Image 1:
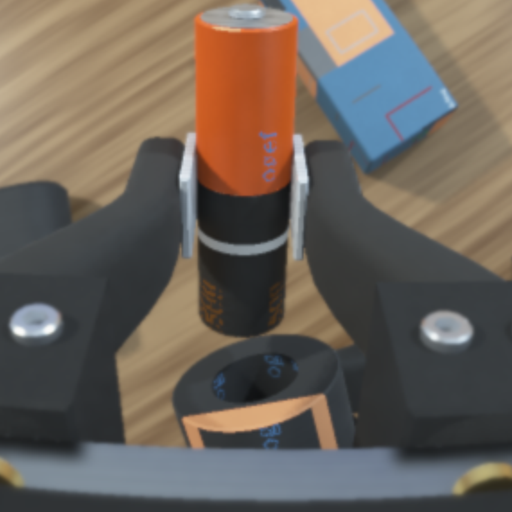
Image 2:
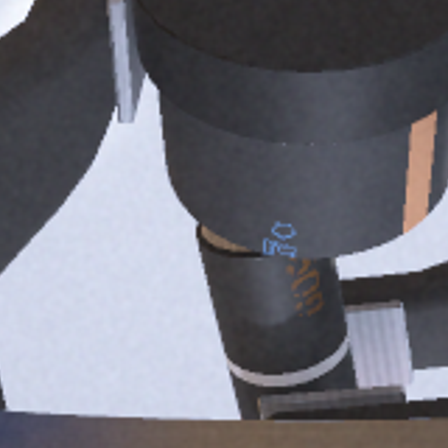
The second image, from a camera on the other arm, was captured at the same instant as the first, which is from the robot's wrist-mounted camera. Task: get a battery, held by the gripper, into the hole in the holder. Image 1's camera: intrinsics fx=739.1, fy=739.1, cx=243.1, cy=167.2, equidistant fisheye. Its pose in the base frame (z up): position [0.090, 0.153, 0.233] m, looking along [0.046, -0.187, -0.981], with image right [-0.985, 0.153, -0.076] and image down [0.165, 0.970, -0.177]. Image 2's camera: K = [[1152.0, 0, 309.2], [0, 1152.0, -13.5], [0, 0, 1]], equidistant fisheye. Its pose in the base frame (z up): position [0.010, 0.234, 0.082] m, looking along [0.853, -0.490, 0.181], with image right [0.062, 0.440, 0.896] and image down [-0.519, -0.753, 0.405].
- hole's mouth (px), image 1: (254, 377)
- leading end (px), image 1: (241, 313)
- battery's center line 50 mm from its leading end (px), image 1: (246, 16)
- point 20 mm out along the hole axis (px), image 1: (224, 270)
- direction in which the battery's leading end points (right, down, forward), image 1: [-0.02, 0.91, 0.42]
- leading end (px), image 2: (260, 217)
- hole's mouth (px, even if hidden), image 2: (309, 153)
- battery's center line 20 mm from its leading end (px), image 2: (290, 362)
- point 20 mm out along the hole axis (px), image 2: (309, 281)
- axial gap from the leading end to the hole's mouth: 0.96 cm
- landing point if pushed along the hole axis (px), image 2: (257, 152)
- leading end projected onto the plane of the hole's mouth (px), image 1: (254, 361)
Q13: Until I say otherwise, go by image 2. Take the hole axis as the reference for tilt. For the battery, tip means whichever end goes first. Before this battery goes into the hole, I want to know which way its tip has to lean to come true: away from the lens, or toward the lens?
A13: Toward the lens
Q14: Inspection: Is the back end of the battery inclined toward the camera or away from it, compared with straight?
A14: The back end is inclined 16° toward the camera.
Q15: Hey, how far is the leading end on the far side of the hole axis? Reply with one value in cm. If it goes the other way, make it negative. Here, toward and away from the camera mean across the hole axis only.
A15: 0.04
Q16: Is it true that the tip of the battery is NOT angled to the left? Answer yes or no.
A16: no
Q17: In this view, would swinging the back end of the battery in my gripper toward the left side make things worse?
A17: No
